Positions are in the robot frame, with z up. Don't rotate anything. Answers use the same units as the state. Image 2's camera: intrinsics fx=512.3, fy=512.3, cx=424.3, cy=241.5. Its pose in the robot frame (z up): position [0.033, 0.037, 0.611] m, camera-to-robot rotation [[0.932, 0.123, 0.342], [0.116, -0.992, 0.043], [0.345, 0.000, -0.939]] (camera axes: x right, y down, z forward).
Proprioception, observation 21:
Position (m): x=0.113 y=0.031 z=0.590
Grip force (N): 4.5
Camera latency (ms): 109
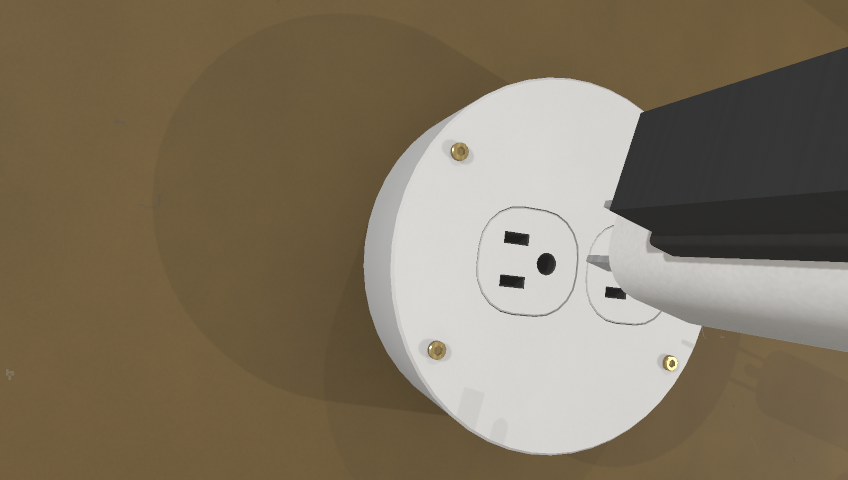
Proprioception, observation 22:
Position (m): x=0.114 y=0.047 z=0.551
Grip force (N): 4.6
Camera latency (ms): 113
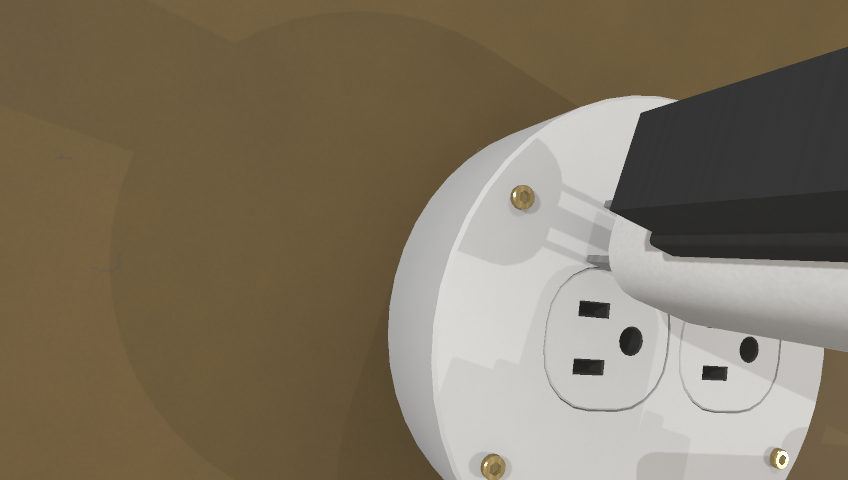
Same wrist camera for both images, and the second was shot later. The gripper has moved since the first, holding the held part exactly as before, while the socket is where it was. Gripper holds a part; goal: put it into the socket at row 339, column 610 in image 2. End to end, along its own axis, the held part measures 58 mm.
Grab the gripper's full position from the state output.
x=0.114 y=0.047 z=0.551
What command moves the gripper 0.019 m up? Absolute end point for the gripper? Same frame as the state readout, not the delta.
x=0.114 y=0.047 z=0.570
